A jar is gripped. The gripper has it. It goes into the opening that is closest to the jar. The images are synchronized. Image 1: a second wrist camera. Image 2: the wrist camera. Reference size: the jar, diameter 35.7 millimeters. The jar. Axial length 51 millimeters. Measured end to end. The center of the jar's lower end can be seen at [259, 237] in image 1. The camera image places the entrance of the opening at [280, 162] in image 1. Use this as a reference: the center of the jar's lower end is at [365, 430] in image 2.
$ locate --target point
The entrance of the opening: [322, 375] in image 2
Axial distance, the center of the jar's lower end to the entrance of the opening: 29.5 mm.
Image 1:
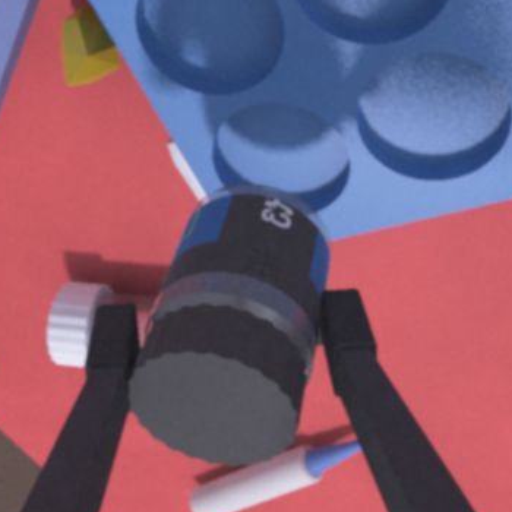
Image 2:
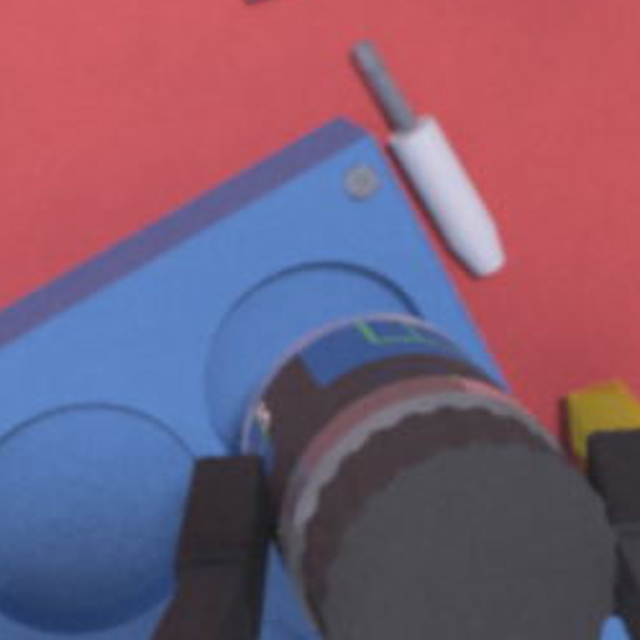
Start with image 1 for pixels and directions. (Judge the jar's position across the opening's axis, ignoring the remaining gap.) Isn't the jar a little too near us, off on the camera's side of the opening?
No
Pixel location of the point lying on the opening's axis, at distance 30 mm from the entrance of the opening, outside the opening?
[259, 234]
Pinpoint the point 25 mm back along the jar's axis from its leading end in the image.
[238, 312]
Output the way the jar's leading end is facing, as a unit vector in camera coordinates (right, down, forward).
[0.19, -0.56, 0.81]
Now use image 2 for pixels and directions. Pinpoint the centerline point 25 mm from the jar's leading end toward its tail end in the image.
[412, 497]
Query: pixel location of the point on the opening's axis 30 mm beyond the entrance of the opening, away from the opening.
[366, 440]
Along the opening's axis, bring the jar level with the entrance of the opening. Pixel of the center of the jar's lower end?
[322, 368]
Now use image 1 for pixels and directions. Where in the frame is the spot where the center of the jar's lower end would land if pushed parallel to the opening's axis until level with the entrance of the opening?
[279, 166]
